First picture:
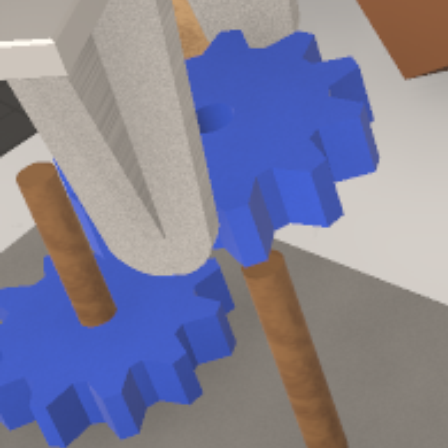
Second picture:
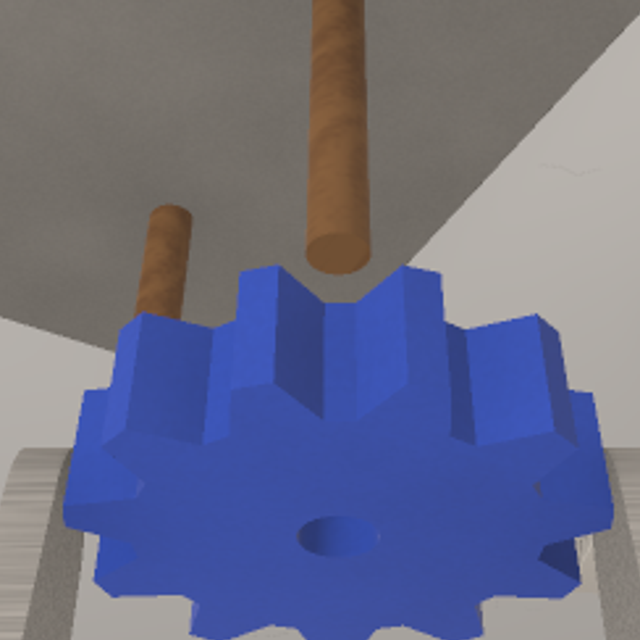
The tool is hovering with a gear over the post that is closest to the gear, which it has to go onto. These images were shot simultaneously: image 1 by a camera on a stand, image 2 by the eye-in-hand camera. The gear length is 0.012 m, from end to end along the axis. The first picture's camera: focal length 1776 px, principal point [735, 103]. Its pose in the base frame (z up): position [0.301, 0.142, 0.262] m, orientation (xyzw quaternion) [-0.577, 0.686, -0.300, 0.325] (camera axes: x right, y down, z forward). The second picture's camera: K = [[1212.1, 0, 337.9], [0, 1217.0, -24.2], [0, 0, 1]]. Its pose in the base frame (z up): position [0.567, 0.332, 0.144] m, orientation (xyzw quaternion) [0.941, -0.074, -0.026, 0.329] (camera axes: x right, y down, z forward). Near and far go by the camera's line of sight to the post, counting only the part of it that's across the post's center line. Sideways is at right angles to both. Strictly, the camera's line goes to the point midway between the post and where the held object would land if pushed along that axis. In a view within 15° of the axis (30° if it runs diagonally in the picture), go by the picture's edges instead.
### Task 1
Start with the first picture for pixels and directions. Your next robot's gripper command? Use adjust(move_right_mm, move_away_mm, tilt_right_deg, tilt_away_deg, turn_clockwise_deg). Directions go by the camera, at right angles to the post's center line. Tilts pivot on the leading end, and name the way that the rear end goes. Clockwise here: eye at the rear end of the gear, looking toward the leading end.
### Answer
adjust(0.0, 0.0, 0, 0, 0)
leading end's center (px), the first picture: [230, 172]
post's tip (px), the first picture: [262, 263]
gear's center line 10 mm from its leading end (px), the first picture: [214, 127]
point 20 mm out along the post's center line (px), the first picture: [232, 179]
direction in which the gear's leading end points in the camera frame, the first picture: [0.10, 0.79, 0.61]
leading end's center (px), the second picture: [338, 422]
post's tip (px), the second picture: [338, 254]
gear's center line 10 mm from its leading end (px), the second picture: [338, 516]
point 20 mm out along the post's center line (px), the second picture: [338, 407]
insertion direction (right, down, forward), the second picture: [0.00, -0.62, 0.78]
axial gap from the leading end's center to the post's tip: 2.2 cm
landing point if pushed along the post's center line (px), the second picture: [338, 254]
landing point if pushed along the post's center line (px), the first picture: [263, 263]
